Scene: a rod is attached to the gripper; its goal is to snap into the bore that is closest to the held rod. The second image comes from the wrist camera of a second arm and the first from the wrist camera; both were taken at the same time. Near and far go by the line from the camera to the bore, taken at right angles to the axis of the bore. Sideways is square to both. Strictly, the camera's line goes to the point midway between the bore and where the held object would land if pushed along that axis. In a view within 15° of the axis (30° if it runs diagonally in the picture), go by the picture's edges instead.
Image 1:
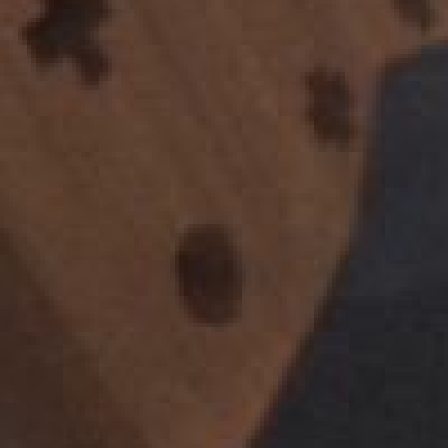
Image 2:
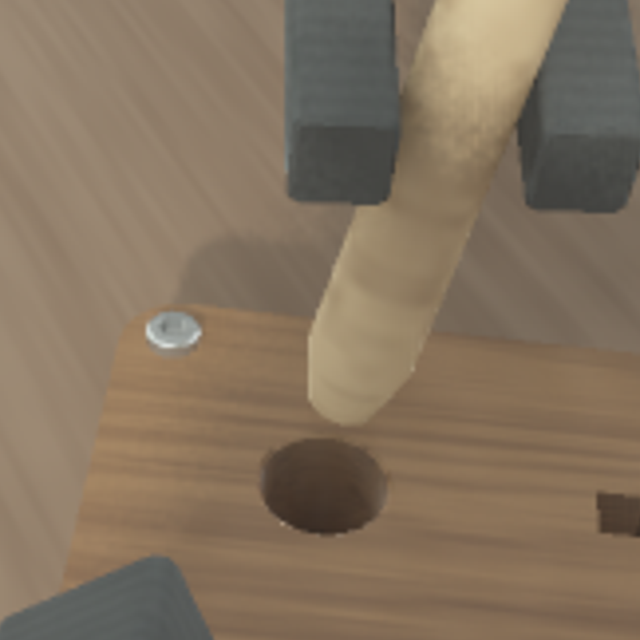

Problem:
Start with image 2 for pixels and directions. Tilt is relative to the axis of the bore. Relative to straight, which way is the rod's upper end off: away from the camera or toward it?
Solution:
Its upper end is off away from the camera.

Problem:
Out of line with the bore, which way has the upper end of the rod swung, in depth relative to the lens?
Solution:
Away from the lens

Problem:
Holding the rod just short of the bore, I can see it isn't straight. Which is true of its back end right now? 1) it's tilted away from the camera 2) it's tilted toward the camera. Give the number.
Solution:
1

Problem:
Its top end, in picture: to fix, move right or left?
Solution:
left

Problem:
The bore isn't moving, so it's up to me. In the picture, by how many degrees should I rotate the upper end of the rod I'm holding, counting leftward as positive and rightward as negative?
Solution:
12.5°

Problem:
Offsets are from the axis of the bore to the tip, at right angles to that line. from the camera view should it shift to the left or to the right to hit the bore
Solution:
to the left
